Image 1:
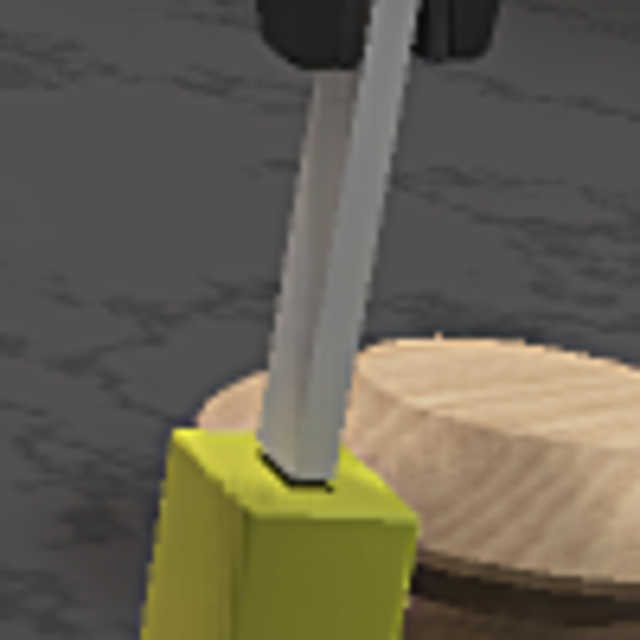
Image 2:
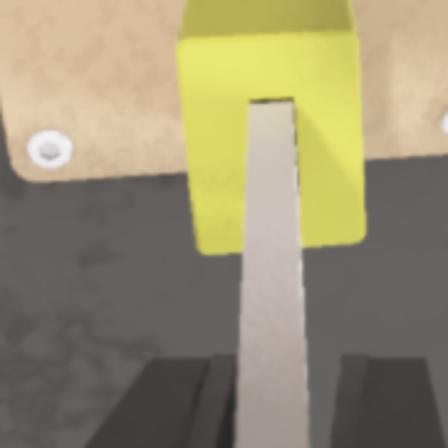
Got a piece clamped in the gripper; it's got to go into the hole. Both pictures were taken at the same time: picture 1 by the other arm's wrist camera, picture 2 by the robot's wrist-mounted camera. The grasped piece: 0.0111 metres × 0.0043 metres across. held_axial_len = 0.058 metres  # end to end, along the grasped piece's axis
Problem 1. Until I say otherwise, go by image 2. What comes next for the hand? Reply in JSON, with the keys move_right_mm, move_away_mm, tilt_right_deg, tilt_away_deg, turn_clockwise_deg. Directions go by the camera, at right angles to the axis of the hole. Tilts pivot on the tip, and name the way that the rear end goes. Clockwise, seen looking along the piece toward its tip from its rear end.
{"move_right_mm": 0.1, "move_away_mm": 0.0, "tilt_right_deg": 0, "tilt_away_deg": 0, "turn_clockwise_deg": 0}
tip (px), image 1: (294, 460)
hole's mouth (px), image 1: (293, 471)
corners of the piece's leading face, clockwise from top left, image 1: (255, 440), (296, 443), (334, 480), (292, 478)
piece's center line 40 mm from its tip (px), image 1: (365, 42)
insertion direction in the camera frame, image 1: [-0.13, 0.92, 0.36]
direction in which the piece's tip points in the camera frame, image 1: [-0.13, 0.92, 0.36]
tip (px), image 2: (274, 152)
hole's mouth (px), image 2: (275, 148)
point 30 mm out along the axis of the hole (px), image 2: (275, 333)
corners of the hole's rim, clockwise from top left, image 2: (248, 99), (294, 96), (300, 195), (256, 198)
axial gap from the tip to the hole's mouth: 1 mm
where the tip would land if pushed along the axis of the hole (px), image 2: (274, 147)
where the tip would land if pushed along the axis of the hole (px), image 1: (292, 471)
